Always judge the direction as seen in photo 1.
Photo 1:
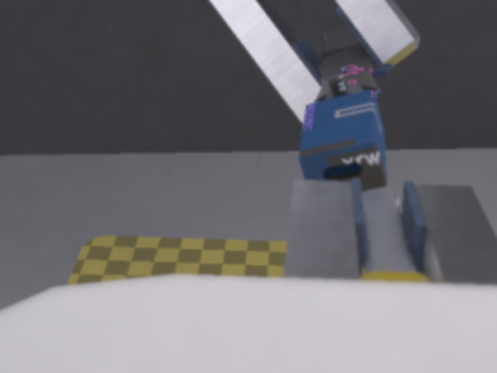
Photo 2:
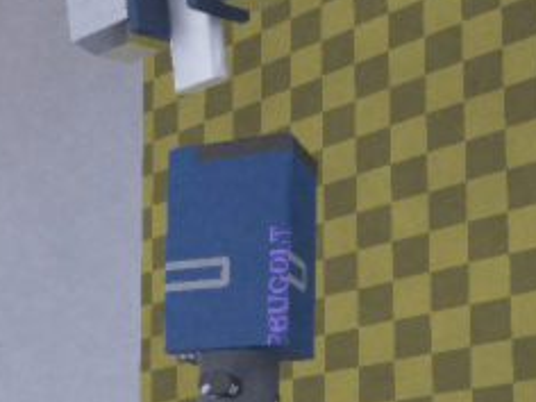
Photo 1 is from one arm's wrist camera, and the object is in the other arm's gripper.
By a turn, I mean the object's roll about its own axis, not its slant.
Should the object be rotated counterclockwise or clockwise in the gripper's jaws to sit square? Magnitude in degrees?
Counterclockwise, 25°
